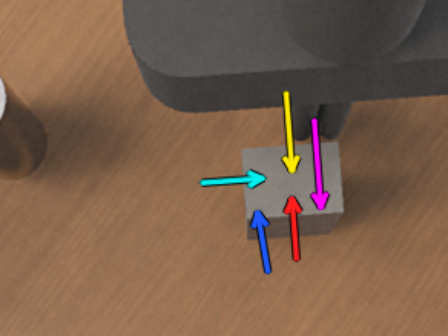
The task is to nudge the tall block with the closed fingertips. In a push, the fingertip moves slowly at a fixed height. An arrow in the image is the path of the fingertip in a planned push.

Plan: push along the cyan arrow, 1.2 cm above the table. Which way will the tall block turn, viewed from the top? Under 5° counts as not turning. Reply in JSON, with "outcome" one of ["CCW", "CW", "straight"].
{"outcome": "CW"}
